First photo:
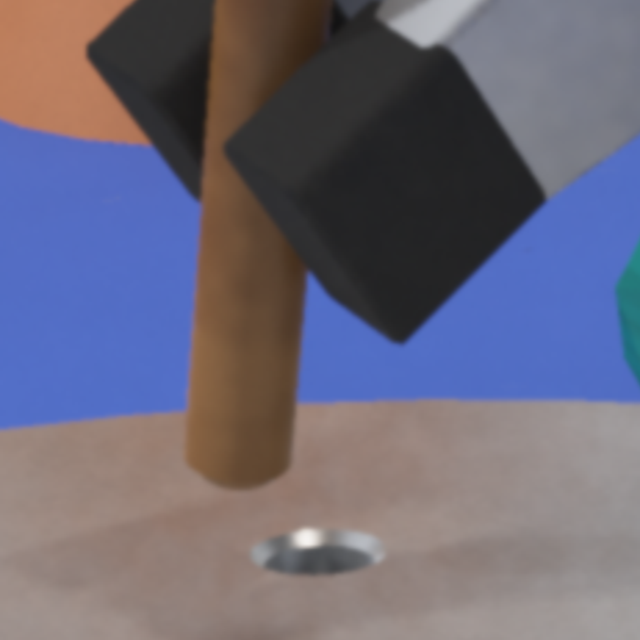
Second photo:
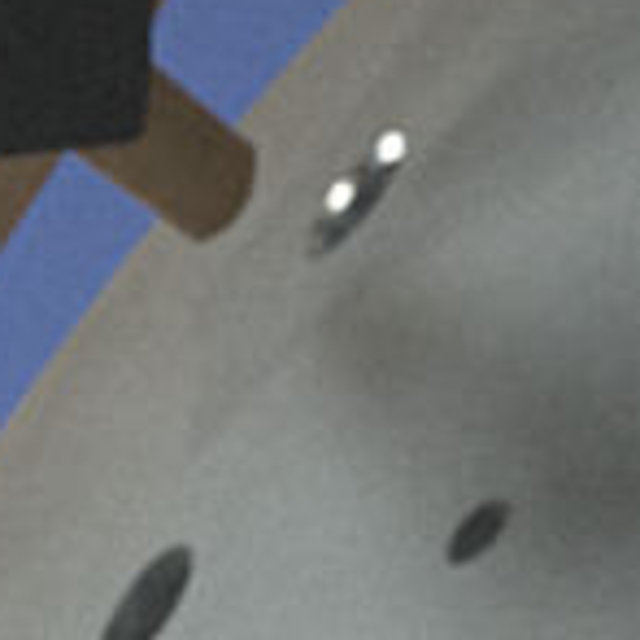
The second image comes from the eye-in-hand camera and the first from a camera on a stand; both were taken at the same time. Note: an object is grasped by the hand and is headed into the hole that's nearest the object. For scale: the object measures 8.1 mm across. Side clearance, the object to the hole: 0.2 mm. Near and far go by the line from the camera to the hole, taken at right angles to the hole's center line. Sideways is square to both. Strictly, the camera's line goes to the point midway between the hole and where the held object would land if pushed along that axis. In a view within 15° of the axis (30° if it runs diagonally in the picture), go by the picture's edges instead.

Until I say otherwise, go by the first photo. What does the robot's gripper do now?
Swing the object's back end 7 degrees left and 11 degrees away from the camera, pivoting on its tip. Shift the object 6 mm right and 3 mm away from the camera. Then push it straight in.
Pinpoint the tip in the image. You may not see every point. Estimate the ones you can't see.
(236, 472)
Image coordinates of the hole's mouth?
(318, 552)
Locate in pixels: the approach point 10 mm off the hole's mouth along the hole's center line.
(313, 426)
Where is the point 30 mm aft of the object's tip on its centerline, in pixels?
(265, 102)
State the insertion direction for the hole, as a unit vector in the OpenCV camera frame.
[0.01, 0.94, 0.35]
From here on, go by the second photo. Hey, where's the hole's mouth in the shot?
(352, 199)
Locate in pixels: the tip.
(231, 201)
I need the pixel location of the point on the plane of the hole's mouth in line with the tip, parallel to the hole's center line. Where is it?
(293, 259)
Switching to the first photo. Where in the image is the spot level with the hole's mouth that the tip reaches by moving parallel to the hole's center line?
(241, 567)
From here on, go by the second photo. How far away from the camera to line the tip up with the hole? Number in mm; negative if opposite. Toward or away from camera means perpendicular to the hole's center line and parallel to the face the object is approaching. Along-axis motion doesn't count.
-3
